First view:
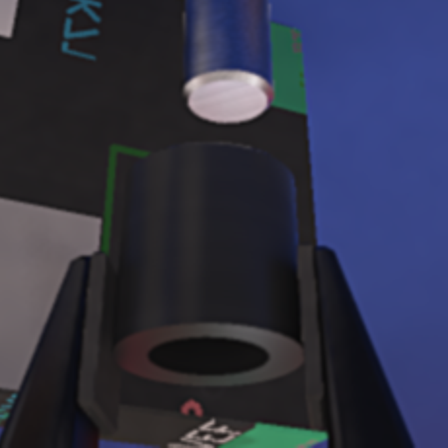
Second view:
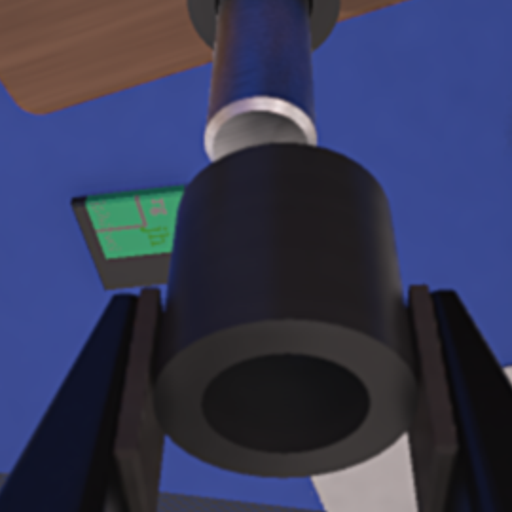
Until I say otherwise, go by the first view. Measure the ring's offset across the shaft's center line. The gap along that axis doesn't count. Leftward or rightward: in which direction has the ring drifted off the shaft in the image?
Leftward
